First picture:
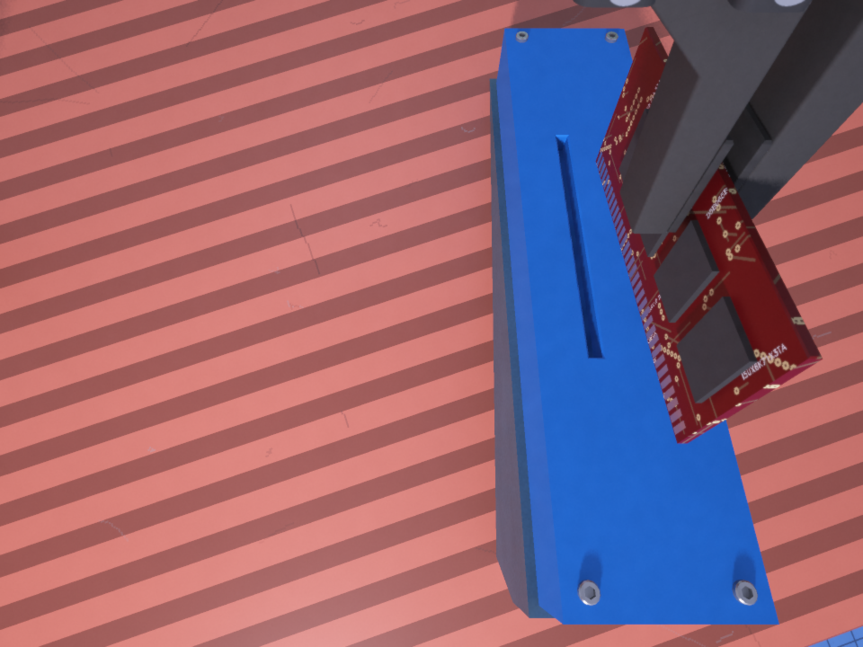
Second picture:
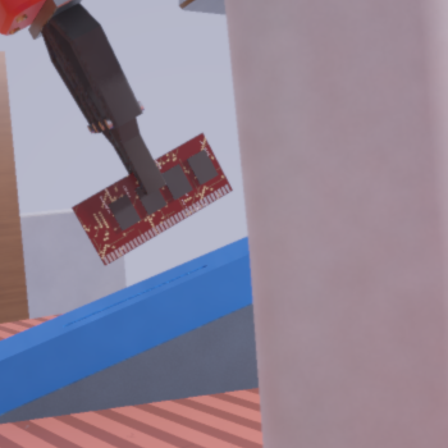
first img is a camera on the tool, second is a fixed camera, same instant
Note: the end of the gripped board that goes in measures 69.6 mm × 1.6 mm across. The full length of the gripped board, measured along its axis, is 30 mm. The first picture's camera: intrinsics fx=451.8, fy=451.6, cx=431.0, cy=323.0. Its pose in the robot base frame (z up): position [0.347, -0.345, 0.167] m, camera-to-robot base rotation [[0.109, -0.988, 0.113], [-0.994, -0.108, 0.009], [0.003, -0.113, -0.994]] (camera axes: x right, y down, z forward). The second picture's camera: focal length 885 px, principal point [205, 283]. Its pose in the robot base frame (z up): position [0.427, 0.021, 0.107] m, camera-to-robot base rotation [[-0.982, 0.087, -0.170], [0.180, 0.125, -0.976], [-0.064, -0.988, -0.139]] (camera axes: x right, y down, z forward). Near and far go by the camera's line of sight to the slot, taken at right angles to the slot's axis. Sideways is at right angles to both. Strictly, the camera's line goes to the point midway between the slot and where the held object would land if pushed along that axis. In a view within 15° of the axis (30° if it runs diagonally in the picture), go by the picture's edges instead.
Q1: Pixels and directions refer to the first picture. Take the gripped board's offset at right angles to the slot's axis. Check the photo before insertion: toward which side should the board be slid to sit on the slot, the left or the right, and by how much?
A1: The left, 15.5 mm

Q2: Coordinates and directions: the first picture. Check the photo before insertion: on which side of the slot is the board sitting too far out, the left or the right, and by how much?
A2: The right, 15.5 mm
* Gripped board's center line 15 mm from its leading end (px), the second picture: [154, 199]
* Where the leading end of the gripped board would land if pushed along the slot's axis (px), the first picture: [594, 320]
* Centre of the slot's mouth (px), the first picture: [577, 233]
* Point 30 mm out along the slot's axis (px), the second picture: [112, 234]

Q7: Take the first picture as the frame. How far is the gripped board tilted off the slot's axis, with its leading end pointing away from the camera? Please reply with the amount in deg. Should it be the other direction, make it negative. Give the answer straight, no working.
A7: -6.6
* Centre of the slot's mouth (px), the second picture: [136, 295]
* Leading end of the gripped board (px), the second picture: [169, 227]
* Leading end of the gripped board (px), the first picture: [631, 274]
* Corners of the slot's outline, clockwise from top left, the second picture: [63, 325], [205, 265], [207, 265], [64, 326]
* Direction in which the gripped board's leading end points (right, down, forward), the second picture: [0.46, 0.85, 0.25]
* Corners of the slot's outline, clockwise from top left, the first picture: [556, 135], [567, 135], [603, 356], [589, 356]
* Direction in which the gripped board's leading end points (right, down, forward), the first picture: [0.00, 0.53, 0.85]

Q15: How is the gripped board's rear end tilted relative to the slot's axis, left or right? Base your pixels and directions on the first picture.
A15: Left

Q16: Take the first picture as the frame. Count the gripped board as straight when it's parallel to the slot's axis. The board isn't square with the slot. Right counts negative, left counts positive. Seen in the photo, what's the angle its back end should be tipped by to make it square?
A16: -4.7°
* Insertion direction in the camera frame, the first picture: [0.00, 0.40, 0.92]
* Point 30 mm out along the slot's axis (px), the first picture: [619, 151]

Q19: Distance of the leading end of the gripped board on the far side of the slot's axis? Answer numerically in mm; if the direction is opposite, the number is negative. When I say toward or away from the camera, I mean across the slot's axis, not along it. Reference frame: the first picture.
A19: -20.9

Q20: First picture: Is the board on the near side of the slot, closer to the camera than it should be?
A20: Yes
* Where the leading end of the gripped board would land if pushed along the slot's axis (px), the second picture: [187, 273]
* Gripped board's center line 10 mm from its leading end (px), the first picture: [652, 241]
